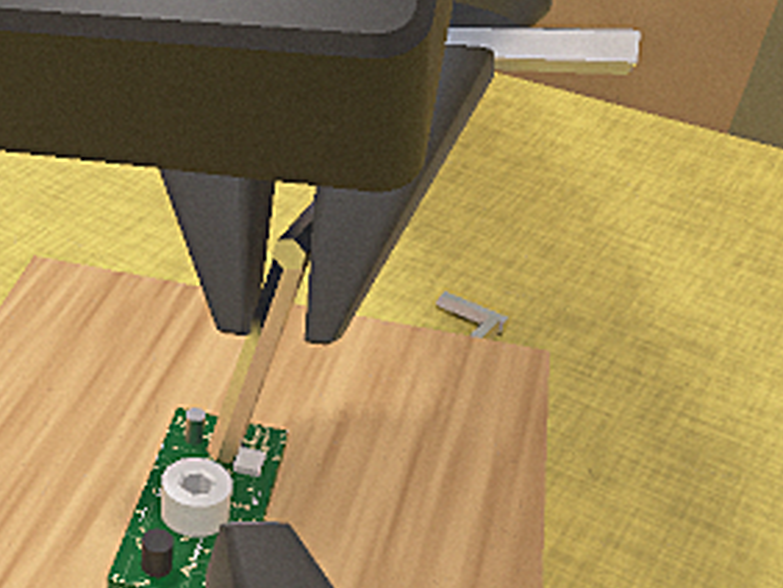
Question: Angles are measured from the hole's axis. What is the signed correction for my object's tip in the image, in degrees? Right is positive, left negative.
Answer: 10°
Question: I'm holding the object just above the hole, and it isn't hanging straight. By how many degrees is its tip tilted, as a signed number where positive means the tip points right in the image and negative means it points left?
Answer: -10°
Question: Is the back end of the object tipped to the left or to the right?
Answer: right
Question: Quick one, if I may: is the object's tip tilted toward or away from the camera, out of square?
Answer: Away
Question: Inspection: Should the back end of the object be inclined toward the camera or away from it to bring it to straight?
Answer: The back end should be inclined 2° away from the camera.
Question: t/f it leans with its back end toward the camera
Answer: true
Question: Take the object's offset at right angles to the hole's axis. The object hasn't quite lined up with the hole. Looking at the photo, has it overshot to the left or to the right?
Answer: It has overshot to the right.
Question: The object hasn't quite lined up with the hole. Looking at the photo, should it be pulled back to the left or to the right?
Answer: It should be pulled back to the left.
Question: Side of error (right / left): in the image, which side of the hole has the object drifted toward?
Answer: Right
